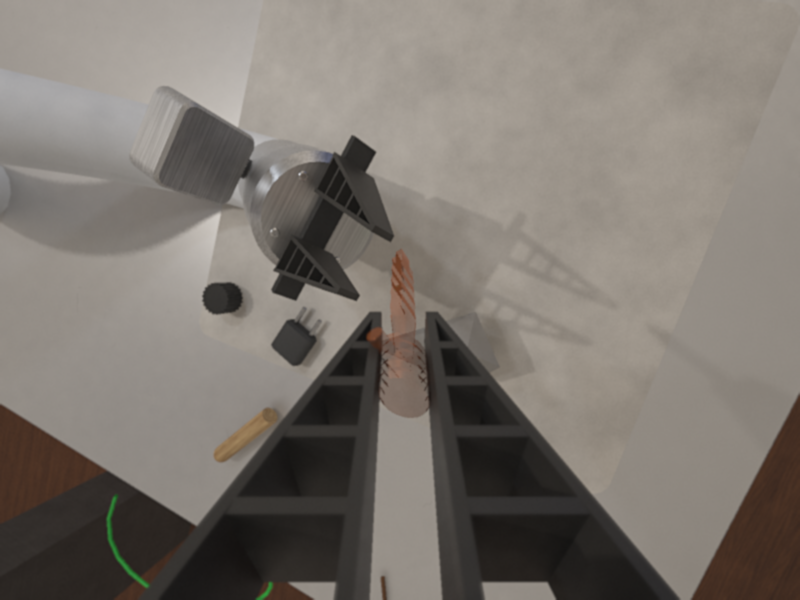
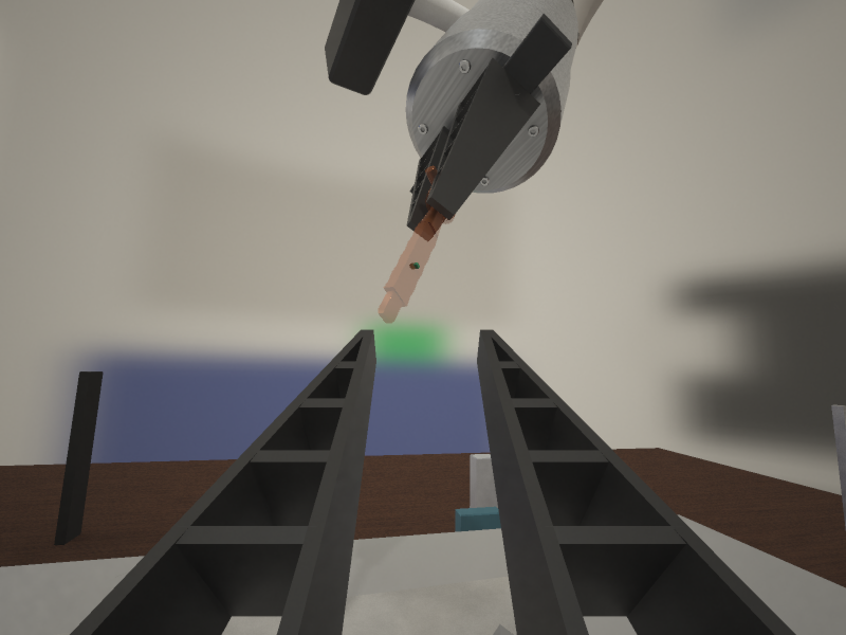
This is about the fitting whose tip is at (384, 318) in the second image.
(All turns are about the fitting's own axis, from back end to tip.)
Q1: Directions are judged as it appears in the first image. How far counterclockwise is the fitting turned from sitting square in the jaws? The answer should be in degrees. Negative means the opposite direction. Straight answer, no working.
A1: +30
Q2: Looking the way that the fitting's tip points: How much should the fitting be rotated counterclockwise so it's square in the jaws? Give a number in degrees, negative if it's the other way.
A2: -30
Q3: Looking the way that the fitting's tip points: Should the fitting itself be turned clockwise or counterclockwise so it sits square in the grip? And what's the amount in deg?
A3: clockwise, 30°
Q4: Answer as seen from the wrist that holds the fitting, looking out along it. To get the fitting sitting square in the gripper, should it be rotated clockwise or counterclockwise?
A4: clockwise
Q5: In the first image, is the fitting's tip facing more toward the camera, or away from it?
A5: away
